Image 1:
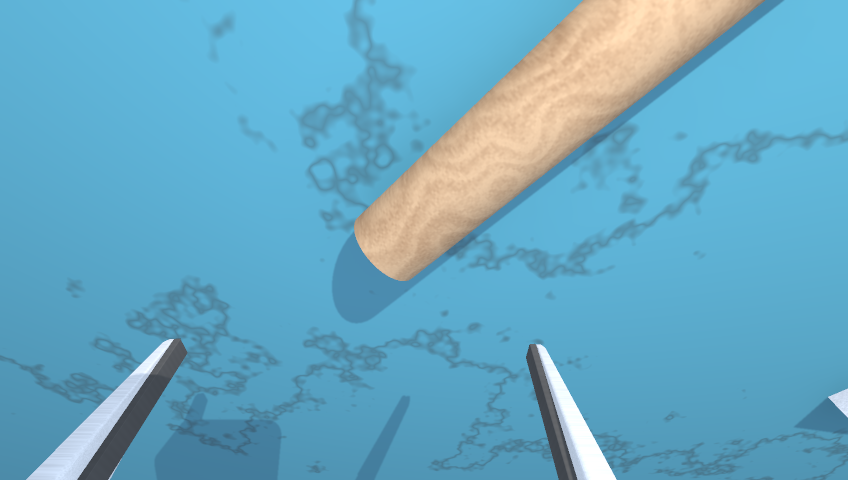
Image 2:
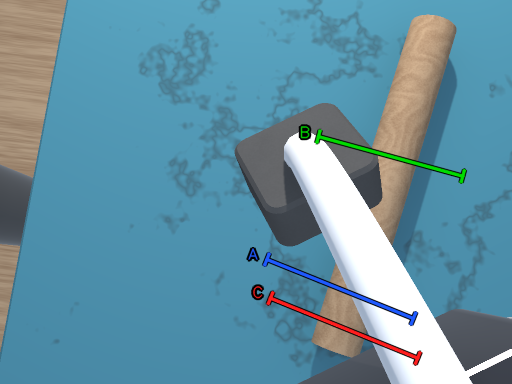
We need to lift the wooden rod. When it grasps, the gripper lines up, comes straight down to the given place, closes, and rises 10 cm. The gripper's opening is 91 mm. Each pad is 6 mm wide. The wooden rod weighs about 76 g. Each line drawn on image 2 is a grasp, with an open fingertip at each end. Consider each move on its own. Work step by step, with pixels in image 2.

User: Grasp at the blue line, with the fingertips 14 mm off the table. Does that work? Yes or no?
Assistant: Open fingertips: (266, 259) and (413, 318)
Way in: clear.
The fingers overlap it by 14 mm from their tips.
Width at the pads: 27 mm
Once gripped, the pads press on it head-on.
Weight: about 76 g
Center of mass: (386, 181), 70 mm horizontally from the middle of where it's gripped
The pads can hold that.
Answer: Yes

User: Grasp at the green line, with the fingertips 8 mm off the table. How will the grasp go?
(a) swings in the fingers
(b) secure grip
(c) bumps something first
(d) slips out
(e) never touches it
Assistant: Open fingertips: (318, 136) and (462, 176)
Way in: clear.
The fingers overlap it by 20 mm from their tips.
Width at the pads: 27 mm
Once gripped, the pads press on it head-on.
Weight: about 76 g
Center of mass: (386, 181), 17 mm horizontally from the middle of where it's gripped
The pads can hold that.
Answer: b
